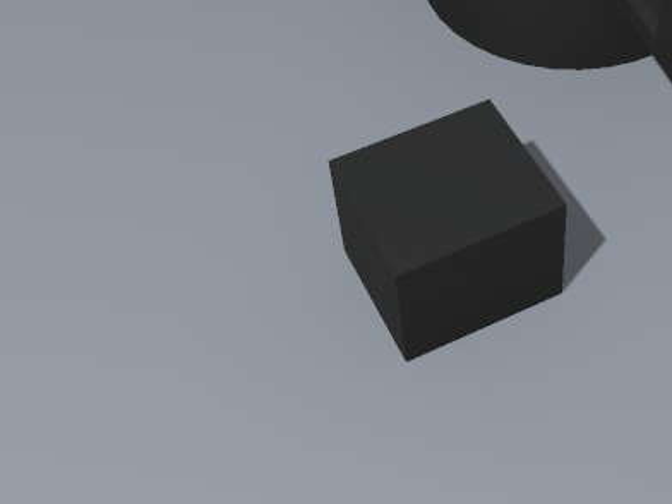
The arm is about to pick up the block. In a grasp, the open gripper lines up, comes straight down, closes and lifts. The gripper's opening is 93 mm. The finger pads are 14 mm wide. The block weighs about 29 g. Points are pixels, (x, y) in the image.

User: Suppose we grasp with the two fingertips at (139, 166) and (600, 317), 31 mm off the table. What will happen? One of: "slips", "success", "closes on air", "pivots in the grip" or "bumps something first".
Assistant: closes on air
